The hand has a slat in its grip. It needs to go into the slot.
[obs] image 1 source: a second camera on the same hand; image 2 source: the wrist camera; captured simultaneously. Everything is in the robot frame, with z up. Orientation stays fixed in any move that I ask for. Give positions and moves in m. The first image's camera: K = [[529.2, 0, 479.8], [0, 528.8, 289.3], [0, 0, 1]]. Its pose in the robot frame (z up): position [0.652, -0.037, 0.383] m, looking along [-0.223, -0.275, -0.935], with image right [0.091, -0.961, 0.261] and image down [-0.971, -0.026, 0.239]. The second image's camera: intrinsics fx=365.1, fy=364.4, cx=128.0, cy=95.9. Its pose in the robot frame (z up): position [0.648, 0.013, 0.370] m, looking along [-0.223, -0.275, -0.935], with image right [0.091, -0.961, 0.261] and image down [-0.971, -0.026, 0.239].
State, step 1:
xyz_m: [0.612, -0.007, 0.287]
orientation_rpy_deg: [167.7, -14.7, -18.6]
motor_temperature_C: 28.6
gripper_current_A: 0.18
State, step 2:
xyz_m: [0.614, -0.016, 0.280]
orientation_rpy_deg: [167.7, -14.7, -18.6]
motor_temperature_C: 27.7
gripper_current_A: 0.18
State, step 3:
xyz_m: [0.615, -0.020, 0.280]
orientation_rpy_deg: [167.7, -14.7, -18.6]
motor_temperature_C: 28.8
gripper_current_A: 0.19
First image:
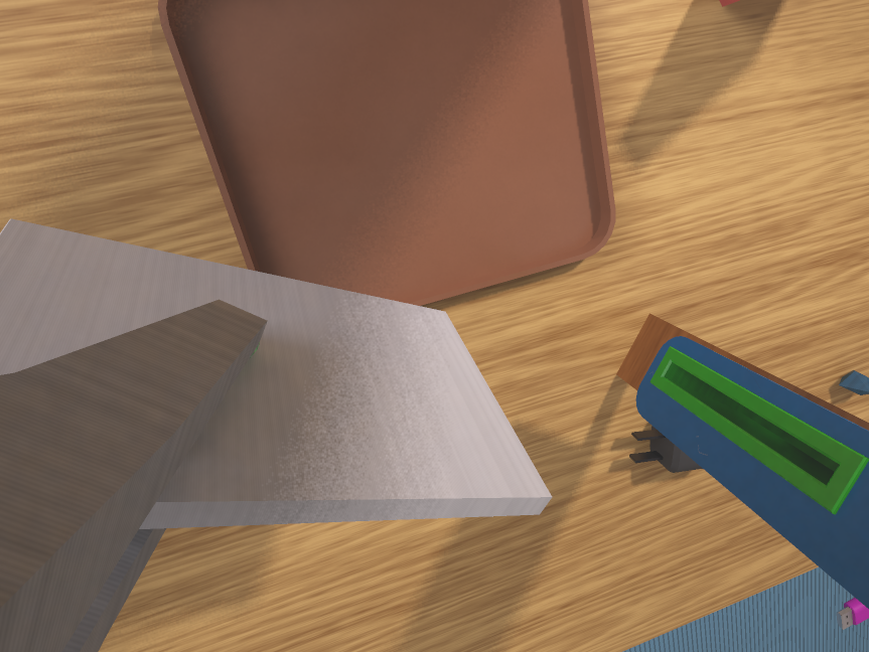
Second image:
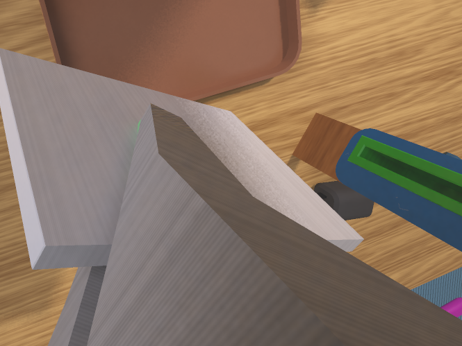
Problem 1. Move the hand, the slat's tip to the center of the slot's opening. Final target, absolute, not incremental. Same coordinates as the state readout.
[0.607, -0.096, 0.278]
